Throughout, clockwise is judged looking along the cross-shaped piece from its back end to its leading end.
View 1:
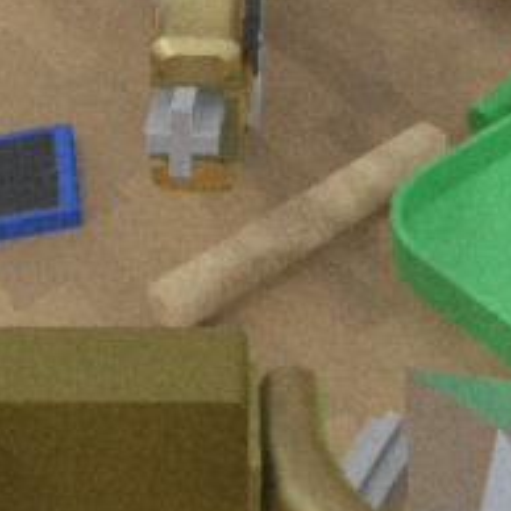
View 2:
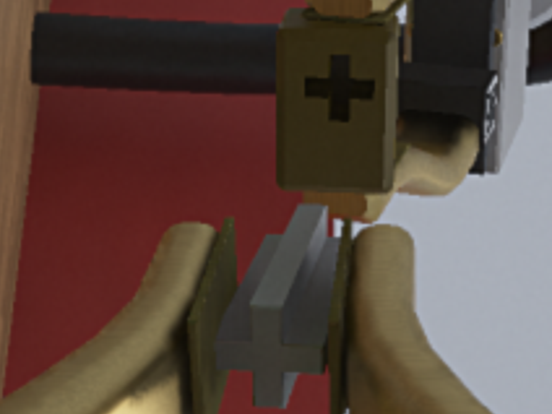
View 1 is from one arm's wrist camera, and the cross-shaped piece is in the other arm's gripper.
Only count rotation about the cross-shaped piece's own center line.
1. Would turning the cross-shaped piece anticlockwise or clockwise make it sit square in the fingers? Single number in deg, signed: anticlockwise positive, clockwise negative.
0
